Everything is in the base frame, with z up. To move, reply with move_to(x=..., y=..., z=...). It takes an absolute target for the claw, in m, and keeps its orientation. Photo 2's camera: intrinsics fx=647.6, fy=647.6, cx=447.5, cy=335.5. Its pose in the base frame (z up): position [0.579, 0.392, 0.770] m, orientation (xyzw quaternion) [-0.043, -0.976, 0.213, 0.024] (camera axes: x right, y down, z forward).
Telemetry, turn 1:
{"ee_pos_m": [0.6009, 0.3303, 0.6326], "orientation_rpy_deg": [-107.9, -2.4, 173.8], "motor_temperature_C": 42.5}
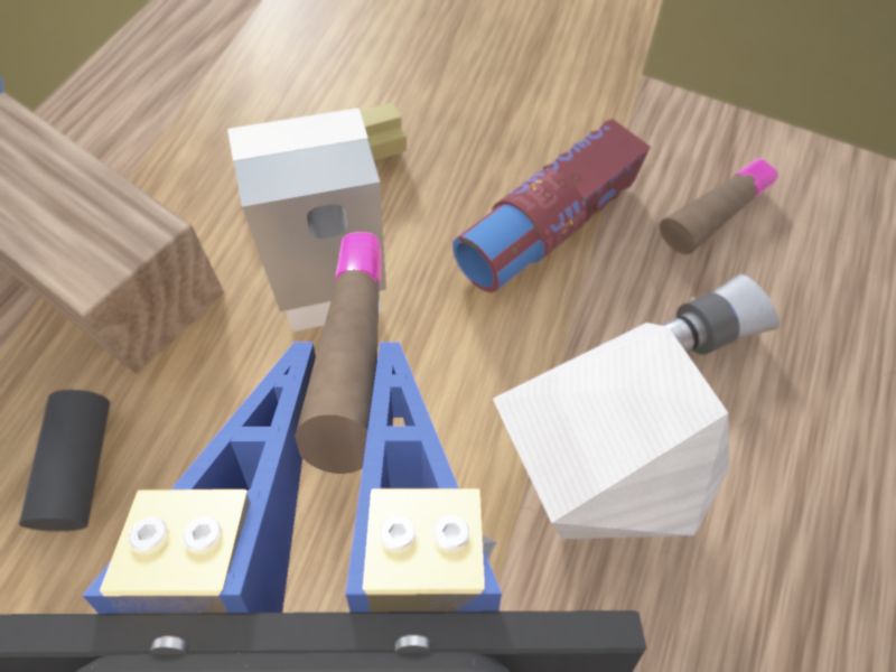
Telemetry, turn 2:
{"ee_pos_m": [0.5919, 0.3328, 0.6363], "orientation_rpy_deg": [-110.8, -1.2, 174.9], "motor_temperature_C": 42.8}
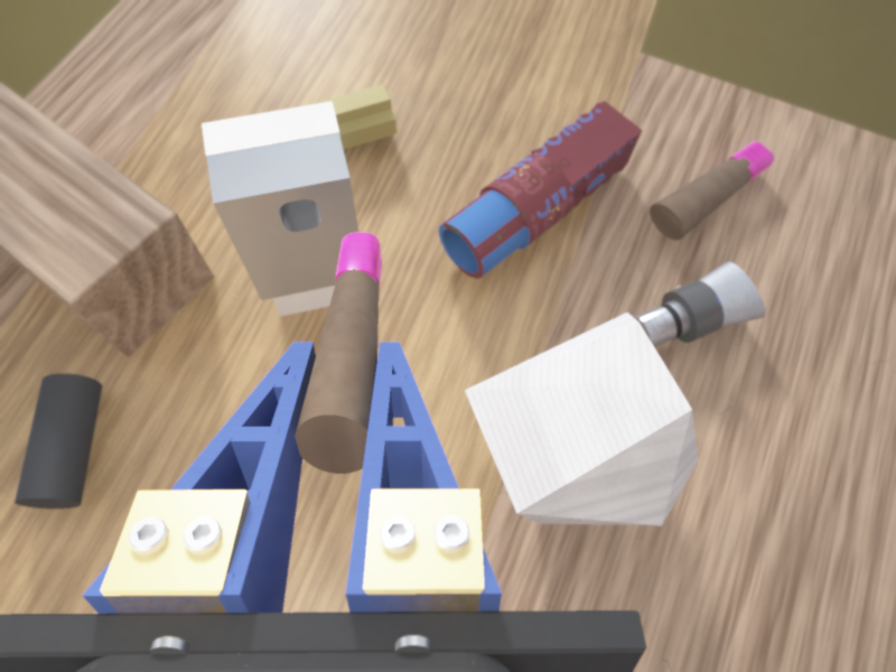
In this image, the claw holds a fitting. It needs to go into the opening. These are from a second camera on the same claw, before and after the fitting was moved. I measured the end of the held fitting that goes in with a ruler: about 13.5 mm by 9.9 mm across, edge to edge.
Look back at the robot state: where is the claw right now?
[0.5919, 0.3328, 0.6363]

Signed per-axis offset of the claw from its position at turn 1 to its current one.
[-0.0090, 0.0025, 0.0037]
